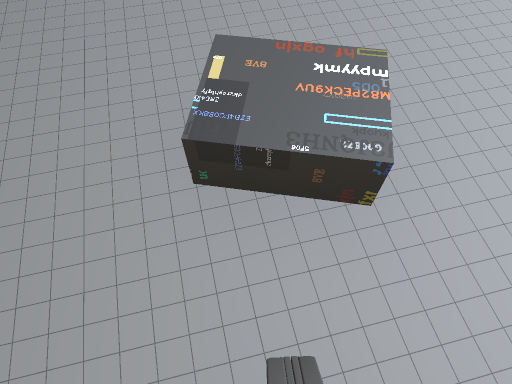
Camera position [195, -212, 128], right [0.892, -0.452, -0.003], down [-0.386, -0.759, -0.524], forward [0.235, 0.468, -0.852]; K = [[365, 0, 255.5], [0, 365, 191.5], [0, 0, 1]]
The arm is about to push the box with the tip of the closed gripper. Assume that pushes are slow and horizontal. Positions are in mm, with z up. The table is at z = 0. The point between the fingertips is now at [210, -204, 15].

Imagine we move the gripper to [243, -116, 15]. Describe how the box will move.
It slides, and turns clockwise by about 20° (seen from above).
